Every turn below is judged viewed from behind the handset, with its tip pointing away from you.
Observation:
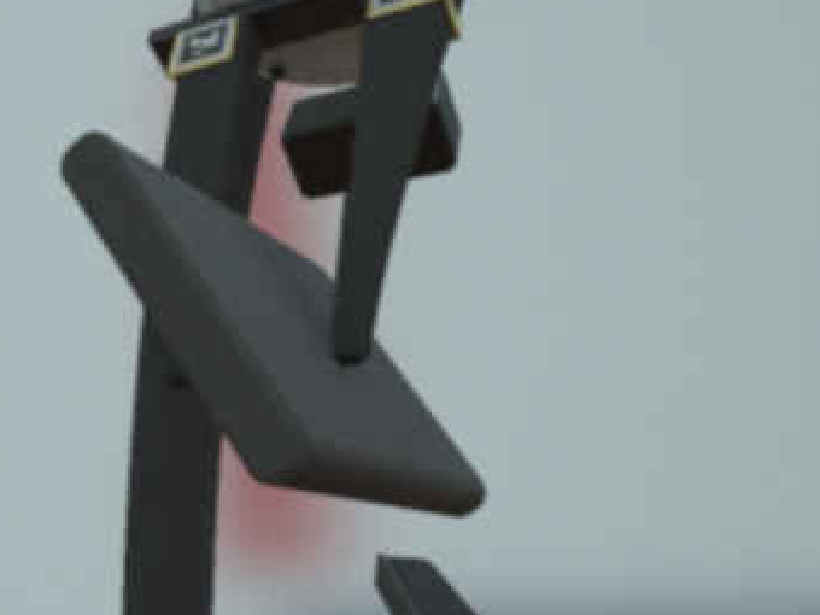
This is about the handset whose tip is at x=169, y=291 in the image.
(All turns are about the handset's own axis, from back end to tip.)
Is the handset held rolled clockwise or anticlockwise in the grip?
clockwise
